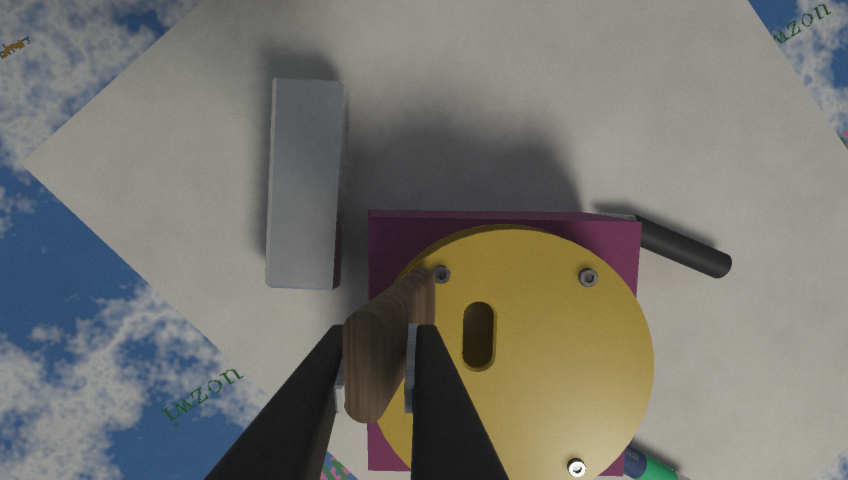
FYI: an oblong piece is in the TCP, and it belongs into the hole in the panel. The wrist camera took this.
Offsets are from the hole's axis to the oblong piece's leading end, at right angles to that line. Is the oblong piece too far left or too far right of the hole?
left
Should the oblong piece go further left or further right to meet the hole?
right
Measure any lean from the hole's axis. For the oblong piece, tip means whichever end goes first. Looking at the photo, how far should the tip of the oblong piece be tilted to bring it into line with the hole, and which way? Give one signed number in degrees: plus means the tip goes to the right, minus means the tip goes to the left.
-8°
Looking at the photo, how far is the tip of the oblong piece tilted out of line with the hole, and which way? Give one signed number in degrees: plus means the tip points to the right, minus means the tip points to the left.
8°
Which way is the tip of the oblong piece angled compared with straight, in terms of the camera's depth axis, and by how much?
Away from the camera, 5°
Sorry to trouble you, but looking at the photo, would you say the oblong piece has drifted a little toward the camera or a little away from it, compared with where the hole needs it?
toward
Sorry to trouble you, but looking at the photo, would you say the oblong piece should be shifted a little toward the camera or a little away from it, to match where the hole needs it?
away
